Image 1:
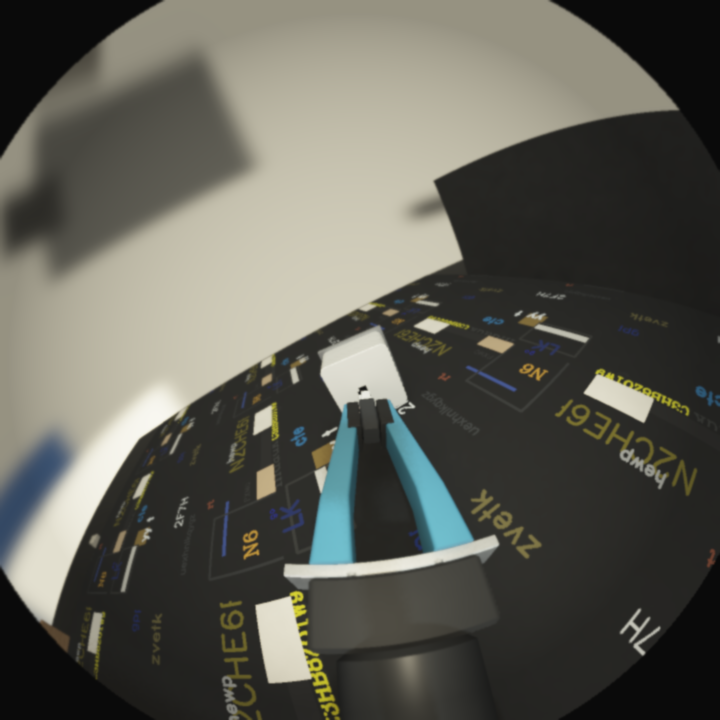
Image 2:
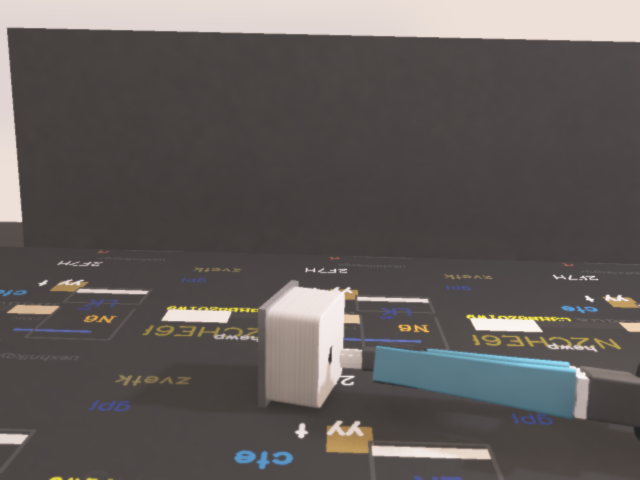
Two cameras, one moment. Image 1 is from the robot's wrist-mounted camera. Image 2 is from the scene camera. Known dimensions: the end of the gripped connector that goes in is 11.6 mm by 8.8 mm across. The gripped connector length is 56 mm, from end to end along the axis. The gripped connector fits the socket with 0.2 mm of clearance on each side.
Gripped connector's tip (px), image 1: (365, 397)
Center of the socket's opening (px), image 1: (364, 391)
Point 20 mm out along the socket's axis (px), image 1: (366, 404)
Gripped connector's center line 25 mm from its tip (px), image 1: (367, 412)
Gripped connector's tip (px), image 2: (341, 358)
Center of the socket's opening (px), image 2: (330, 355)
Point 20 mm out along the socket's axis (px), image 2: (359, 359)
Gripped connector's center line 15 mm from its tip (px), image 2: (363, 359)
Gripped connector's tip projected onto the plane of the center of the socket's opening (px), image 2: (330, 356)
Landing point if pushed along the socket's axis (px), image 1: (364, 392)

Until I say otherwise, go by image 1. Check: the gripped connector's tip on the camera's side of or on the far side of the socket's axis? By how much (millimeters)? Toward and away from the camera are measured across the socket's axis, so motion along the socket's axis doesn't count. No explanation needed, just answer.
1 mm to the far side

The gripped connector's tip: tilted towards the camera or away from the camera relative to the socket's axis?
Away

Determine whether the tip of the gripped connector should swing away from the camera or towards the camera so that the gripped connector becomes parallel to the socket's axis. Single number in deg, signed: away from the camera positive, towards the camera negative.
-5

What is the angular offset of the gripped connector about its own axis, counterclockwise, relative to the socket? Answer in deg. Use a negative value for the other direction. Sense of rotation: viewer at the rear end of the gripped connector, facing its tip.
-19

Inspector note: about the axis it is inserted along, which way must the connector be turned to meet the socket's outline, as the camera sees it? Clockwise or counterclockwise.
counterclockwise
